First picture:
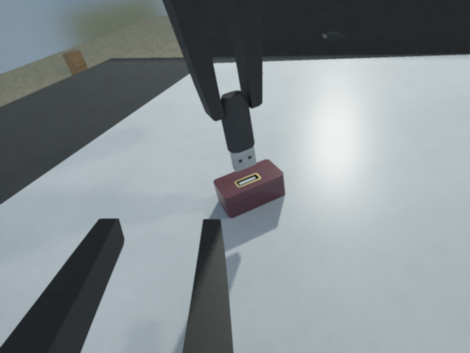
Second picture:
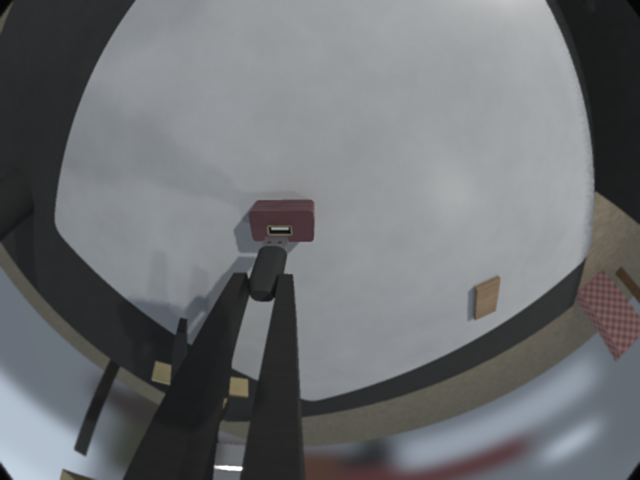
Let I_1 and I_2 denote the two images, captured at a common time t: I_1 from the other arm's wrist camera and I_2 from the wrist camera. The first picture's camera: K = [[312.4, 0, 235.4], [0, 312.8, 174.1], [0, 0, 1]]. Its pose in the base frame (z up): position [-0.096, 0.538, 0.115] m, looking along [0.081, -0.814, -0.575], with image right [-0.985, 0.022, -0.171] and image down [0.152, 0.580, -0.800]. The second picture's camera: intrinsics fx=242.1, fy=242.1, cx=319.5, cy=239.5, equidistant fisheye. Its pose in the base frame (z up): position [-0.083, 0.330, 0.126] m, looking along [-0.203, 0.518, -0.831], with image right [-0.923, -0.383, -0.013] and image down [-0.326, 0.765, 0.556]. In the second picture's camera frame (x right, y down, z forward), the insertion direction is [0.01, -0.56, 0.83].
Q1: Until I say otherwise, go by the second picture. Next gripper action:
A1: It's lined up and straight, so guide it straight in.
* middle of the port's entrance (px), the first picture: [247, 180]
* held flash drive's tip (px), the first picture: [245, 166]
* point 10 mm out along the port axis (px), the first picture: [244, 165]
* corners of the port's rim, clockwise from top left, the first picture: [235, 182], [255, 173], [259, 178], [239, 186]
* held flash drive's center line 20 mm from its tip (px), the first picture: [238, 132]
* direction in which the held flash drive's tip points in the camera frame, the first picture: [0.17, 0.80, 0.58]
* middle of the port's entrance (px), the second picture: [279, 230]
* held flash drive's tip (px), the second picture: [276, 239]
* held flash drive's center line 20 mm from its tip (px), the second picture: [270, 264]
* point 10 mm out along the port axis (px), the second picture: [276, 240]
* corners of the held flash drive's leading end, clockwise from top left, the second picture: [265, 236], [287, 236], [288, 243], [266, 243]
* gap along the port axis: 0.92 cm
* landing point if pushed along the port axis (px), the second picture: [279, 230]
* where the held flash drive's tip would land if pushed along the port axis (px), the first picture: [247, 180]
